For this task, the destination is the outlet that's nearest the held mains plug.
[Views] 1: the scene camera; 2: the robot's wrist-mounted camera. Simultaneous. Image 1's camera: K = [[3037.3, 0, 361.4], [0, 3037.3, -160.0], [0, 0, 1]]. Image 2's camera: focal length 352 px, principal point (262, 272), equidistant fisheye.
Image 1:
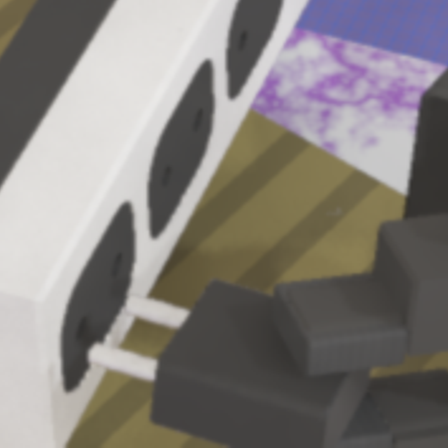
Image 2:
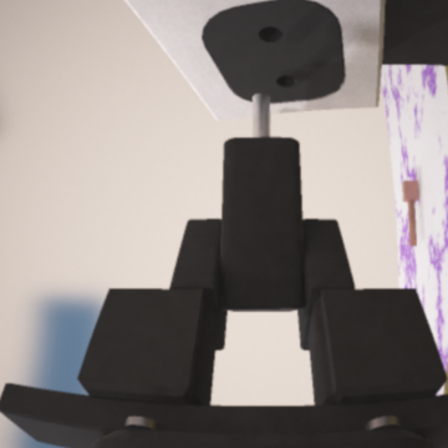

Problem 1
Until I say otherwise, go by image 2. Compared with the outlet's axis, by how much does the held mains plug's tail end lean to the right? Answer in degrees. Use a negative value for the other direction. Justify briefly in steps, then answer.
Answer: Leading end at (261, 116)
50 mm back along its center line: (262, 301)
If it were straight, that would be at (257, 301)
The difference has a component of 5.5 px to the right
At about 4.17 px/mm, that's 5.5 / 4.17 = 1.3 mm
Its tail end leans asin(1.3 / 50) = 1° that way, so its leading end points to the left
Final answer: 1
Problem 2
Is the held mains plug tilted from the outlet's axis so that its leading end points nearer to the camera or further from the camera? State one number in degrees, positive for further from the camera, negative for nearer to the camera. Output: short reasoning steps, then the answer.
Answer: If it were straight, the held mains plug would be seen about 58° from end-on
It's seen about 57° from end-on
Its tail end leans 58 - 57 = 1° nearer to the camera, so its leading end points further from the camera
Final answer: 1
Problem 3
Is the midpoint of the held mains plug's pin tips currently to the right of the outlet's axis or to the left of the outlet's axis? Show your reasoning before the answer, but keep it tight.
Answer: Leading end at (261, 116), outlet at (279, 59)
Gap along the axis ≈ 8.4 mm
Pushed straight in, it lands at (261, 92)
Its miss has a component of 16.6 px to the left
Scale that way ≈ 3.76 px/mm
Offset = 16.6 / 3.76 = 4.4 mm
Final answer: Left
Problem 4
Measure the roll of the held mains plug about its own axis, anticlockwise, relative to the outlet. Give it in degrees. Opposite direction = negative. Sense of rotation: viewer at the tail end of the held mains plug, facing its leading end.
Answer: -14
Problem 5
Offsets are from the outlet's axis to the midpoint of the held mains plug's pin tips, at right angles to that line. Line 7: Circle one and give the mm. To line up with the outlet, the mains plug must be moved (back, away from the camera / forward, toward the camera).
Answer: Forward, toward the camera, 14.7 mm
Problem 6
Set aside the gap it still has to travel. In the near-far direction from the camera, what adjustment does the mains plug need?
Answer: Move it nearer the camera.
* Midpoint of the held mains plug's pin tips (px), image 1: (109, 327)
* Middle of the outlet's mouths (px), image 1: (99, 296)
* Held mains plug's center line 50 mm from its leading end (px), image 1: (338, 396)
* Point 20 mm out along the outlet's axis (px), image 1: (186, 321)
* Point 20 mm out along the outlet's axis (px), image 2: (279, 125)
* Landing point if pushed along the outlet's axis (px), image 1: (72, 316)
